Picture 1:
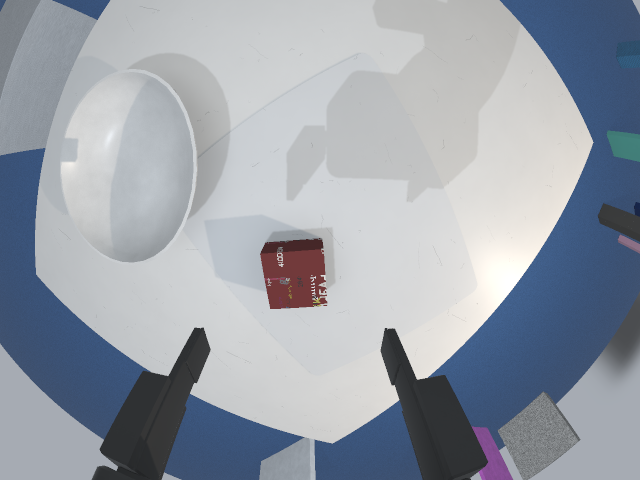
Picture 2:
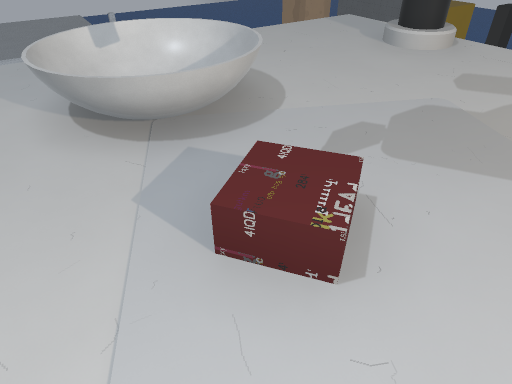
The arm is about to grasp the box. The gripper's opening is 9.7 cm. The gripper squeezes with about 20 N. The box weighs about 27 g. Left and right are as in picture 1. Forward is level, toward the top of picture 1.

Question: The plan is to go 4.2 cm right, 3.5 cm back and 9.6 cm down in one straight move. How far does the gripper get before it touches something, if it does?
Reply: All the way
